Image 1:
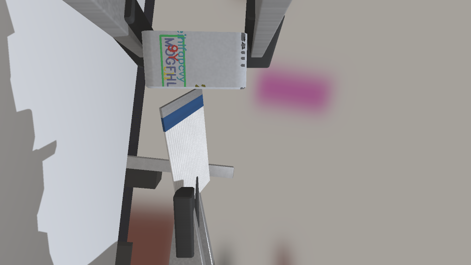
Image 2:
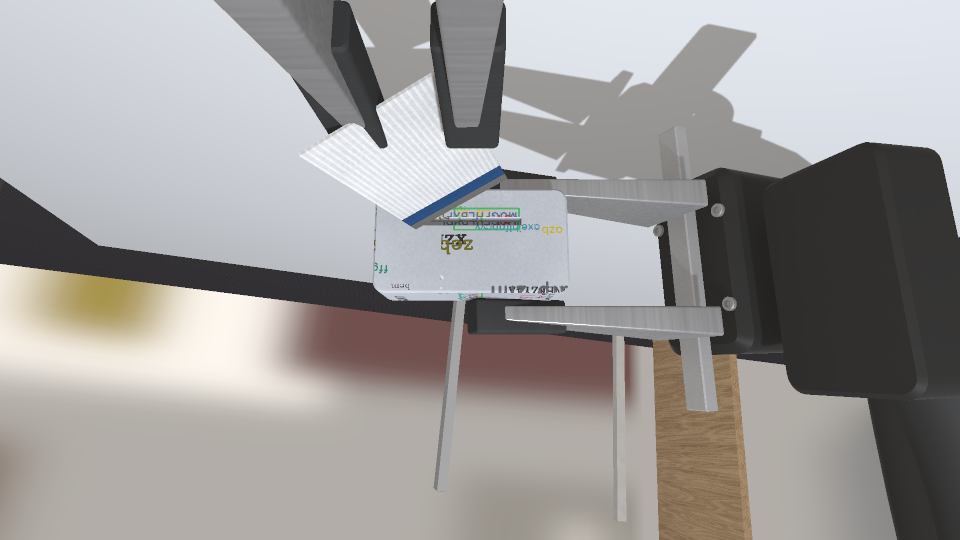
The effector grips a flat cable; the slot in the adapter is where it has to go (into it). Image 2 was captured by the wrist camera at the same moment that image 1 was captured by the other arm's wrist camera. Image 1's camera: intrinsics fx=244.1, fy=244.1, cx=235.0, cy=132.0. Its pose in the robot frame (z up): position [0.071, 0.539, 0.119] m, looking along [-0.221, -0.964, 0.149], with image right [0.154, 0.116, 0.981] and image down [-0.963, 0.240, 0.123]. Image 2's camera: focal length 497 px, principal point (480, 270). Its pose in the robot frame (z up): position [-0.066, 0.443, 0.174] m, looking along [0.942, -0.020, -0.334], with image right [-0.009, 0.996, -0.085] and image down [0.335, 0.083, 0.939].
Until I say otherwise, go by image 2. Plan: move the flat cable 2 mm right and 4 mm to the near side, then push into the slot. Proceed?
No. Swing the flat cable's rear end 14.0 deg right, pivoting on its tip. Twist it 25.4 deg clockwise, as seen from its rear end. Then make that move, and guide it straight in.
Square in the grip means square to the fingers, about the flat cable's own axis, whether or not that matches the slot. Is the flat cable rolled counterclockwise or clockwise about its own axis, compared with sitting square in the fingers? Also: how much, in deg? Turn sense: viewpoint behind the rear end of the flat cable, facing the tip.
Counterclockwise, 25.7 deg
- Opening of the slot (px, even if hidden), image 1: (190, 84)
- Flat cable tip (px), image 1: (182, 95)
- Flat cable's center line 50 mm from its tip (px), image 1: (194, 187)
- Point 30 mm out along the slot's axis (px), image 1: (192, 153)
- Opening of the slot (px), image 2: (468, 221)
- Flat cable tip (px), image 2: (460, 202)
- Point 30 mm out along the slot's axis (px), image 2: (464, 183)
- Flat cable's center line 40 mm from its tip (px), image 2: (405, 148)
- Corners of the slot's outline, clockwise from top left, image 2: (415, 217), (521, 217), (521, 224), (415, 224)
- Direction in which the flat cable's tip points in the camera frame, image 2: [0.24, 0.15, 0.96]
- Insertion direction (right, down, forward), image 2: [0.00, 0.20, 0.98]
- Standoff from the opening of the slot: 5 mm
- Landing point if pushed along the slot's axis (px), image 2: (460, 208)
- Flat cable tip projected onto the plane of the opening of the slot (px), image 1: (182, 83)
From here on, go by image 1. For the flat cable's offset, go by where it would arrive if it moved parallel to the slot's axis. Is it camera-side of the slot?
No.
